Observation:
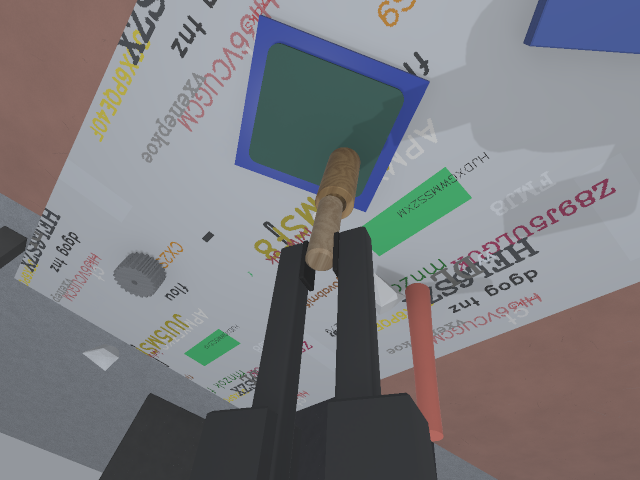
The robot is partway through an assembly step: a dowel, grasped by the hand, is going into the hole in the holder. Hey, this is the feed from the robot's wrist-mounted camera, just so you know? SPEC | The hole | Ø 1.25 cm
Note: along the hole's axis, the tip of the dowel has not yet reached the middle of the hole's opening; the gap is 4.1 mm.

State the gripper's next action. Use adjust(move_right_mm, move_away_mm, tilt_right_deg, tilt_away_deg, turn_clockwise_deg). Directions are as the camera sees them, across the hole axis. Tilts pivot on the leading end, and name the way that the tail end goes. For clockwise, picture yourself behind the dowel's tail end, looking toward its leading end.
adjust(1.6, 1.5, -2, 0, 0)

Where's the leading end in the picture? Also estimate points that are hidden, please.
(330,205)

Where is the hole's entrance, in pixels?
(334,204)

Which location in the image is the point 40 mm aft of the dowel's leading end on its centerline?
(321,255)

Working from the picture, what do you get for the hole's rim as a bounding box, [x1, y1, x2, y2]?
[322, 193, 346, 214]

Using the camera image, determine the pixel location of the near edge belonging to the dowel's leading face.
(332,196)

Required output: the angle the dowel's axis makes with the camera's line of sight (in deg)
32°

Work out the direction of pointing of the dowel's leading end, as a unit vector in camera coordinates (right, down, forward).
[0.13, -0.61, 0.78]

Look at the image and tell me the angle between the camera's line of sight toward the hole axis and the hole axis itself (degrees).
31°

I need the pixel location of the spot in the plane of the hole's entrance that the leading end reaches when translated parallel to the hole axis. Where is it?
(331,200)

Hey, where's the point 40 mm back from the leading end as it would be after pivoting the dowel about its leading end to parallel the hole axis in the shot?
(317,255)
